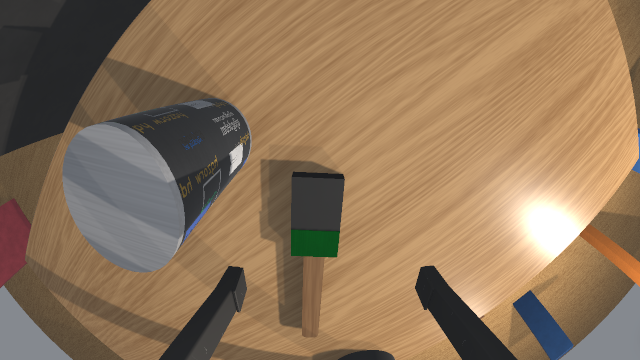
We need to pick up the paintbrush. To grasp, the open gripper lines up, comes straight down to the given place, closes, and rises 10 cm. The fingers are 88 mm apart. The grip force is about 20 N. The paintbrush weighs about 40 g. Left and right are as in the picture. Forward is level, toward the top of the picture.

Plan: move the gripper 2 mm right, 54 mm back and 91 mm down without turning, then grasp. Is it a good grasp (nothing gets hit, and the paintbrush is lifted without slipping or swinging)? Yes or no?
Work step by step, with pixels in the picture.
Open fingertips: (278, 257) and (377, 257)
Their height above the table: 7 mm
Way in: clear.
The fingers overlap it by 6 mm from their tips.
Width at the pads: 30 mm
Once gripped, the pads press on it about 5° from head-on.
Weight: about 40 g
Center of mass: (313, 258), 3 mm horizontally from the middle of where it's gripped
The pads can hold that.
Answer: Yes

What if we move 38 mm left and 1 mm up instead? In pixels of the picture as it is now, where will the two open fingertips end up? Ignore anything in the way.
(178, 273) and (345, 283)

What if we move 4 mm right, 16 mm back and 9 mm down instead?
(260, 289) and (414, 287)

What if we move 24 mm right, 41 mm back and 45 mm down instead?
(299, 281) and (417, 277)

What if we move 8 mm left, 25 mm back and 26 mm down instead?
(247, 280) and (385, 281)

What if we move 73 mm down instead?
(267, 212) and (386, 214)

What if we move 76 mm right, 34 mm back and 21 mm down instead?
(379, 295) and (491, 282)

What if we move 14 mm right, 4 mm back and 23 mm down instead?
(278, 258) and (426, 256)
